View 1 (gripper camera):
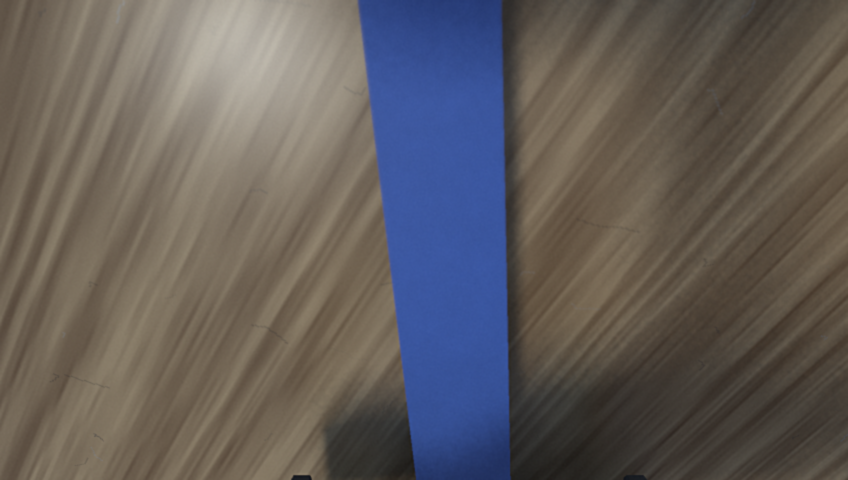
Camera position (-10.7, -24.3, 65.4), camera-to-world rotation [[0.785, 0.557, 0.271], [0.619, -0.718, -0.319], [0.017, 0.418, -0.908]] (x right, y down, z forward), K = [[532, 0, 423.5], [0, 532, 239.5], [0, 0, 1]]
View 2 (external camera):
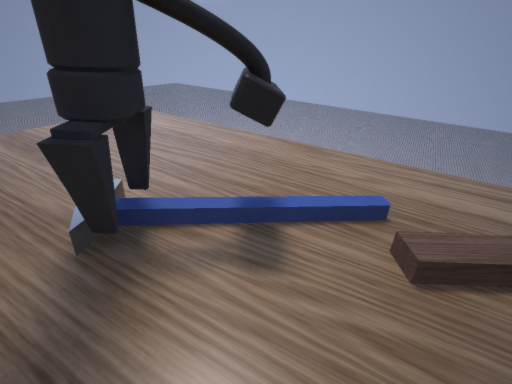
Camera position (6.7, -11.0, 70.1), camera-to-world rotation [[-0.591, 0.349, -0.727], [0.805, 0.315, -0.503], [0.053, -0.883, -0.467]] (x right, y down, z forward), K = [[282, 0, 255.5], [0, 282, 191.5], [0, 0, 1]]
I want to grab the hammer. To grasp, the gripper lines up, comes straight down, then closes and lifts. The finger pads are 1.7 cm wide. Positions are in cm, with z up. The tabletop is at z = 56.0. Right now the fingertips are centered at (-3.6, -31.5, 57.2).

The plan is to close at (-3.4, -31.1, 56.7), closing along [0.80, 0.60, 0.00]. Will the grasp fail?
No.
